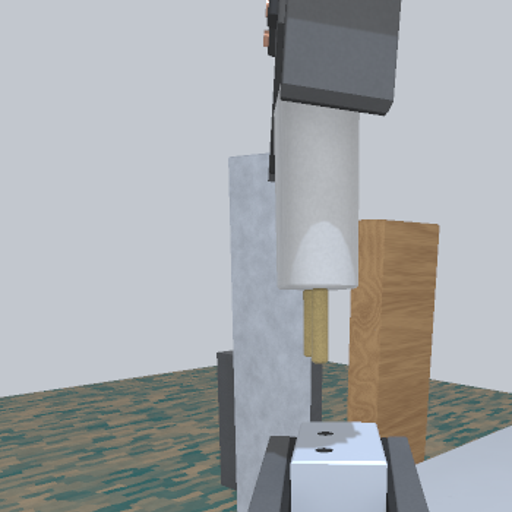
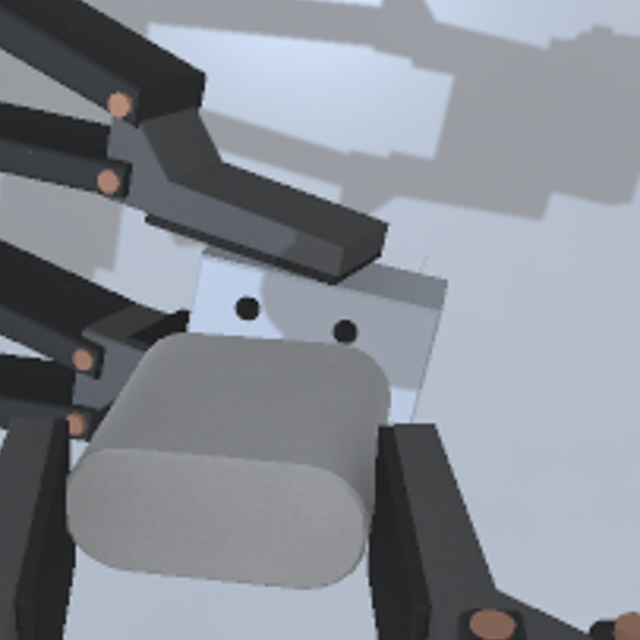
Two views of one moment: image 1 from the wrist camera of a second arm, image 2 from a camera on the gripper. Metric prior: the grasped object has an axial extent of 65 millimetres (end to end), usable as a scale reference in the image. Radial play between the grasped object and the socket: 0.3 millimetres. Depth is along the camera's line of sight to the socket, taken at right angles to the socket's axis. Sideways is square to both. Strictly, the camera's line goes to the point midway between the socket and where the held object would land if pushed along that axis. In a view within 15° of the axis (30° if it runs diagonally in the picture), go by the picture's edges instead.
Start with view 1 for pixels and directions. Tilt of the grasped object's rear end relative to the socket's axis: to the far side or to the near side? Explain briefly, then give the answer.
If it were straight, the grasped object would be seen about 83° from end-on
It's seen about 85° from end-on
Its rear end leans 85 - 83 = 2° to the far side, so its tip points to the near side
=> Far side
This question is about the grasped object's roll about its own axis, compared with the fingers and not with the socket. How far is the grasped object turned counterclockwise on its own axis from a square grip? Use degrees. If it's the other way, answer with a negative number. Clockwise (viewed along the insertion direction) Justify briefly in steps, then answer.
Across its tip, its midline runs from (307, 359) to (323, 359)
Square in the fingers, that would run from (307, 359) to (323, 359)
So it's rolled about 0°
=> 0
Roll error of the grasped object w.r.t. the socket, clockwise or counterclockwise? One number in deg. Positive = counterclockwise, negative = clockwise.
9
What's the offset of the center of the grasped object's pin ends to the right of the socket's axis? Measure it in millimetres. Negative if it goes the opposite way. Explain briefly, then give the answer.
Tip at (315, 359), socket at (324, 441)
Gap along the axis ≈ 22.9 mm
Pushed straight in, it lands at (315, 441)
Its miss has a component of 9.2 px left
Scale that way ≈ 3.57 px/mm
Offset = 9.2 / 3.57 = 2.6 mm
=> -2.6
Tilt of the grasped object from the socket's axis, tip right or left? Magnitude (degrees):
0 degrees
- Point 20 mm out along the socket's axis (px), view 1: (325, 370)
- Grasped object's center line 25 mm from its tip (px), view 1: (315, 264)
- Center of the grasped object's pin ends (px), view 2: (278, 350)
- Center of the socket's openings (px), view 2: (296, 320)
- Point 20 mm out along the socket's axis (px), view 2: (278, 357)
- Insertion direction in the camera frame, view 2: [0.20, -0.41, 0.89]
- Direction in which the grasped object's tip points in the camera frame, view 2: [0.17, -0.41, 0.90]
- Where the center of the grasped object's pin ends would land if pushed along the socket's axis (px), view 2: (299, 307)
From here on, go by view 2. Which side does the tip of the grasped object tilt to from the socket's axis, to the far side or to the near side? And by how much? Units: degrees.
1 degree to the far side
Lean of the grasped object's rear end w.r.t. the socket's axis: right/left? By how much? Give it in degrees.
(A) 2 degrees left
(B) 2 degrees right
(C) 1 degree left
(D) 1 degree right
B
